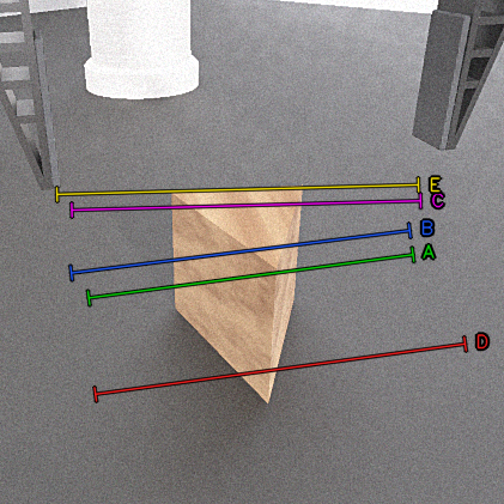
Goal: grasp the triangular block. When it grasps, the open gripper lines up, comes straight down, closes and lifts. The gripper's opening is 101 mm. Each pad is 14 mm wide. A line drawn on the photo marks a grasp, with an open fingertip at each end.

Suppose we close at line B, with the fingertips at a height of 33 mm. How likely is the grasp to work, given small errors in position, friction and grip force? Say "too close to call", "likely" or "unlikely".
likely
